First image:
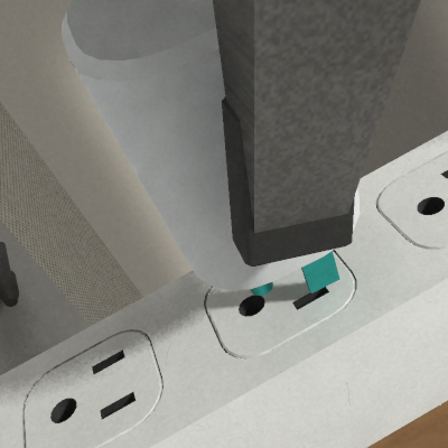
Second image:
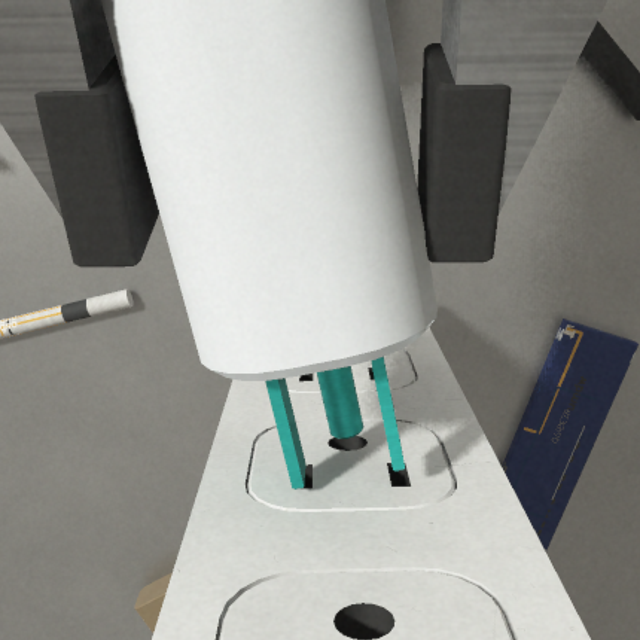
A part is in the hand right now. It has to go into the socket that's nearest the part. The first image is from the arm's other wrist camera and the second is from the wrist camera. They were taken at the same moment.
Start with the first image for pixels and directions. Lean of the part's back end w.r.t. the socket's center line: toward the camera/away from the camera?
toward
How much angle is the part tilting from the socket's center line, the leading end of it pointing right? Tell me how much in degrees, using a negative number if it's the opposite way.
-3
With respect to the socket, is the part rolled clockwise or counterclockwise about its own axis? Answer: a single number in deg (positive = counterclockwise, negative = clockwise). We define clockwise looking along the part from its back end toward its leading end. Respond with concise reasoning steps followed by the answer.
Across its leading end, its midline runs from [252, 292] to [324, 256]
Matched to the socket, that would run from [252, 293] to [323, 255]
So it's rolled about 2° clockwise
=> -2
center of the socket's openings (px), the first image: [276, 291]
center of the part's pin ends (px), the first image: [288, 274]
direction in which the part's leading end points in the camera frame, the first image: [0.22, 0.59, 0.78]
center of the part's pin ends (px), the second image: [348, 451]
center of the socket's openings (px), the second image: [349, 459]
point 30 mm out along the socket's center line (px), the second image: [347, 243]
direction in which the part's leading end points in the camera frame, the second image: [0.20, 0.92, 0.32]
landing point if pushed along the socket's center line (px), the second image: [348, 470]
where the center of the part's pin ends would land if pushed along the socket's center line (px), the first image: [292, 283]
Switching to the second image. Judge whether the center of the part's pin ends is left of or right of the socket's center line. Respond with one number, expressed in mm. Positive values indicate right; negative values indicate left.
-0.1
